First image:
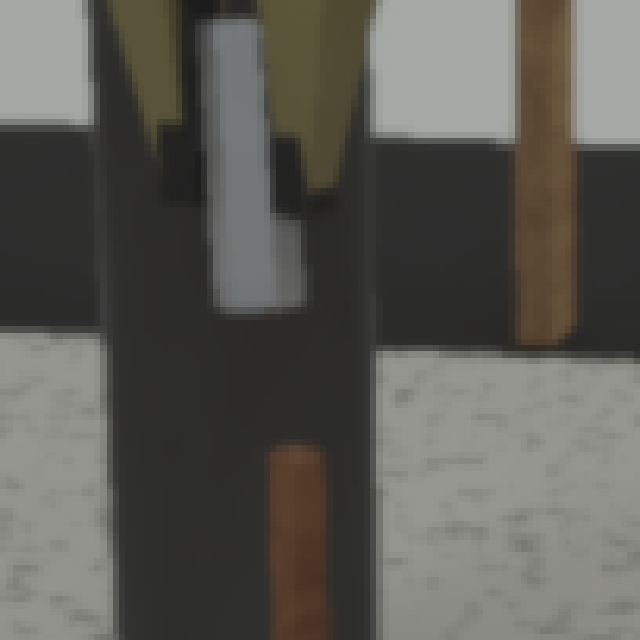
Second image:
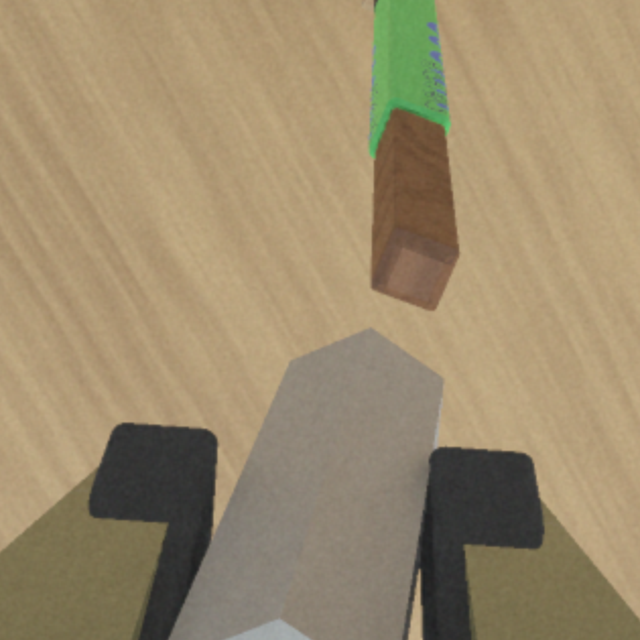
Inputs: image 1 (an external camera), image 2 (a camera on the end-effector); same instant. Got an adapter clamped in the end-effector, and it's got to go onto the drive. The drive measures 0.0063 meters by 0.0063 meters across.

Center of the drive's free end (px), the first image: [295, 449]
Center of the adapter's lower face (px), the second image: [363, 410]
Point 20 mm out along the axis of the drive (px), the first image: [292, 321]
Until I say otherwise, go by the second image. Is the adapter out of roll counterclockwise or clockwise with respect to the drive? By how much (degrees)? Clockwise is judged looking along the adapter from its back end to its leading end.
Counterclockwise, 16°
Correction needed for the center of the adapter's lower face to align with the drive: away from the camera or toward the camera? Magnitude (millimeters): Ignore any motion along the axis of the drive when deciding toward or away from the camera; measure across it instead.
Toward, 2 mm
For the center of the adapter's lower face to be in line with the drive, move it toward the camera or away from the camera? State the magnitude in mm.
Toward, 2 mm
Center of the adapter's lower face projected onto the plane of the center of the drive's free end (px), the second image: [367, 297]
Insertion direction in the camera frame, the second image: [-0.03, -0.29, 0.96]
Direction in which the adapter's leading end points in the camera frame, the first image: [0.05, 0.99, 0.16]
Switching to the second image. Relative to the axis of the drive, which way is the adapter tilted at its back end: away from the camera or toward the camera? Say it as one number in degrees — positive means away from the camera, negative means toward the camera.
-4
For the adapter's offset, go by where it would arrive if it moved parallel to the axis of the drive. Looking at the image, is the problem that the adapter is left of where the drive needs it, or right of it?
It's left of it.
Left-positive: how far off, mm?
4 mm
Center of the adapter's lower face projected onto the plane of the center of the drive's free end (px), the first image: [265, 449]
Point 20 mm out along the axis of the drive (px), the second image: [419, 371]
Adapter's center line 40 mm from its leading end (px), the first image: [242, 39]
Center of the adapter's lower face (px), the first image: [260, 306]
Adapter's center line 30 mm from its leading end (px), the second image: [306, 609]
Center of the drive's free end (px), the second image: [415, 275]
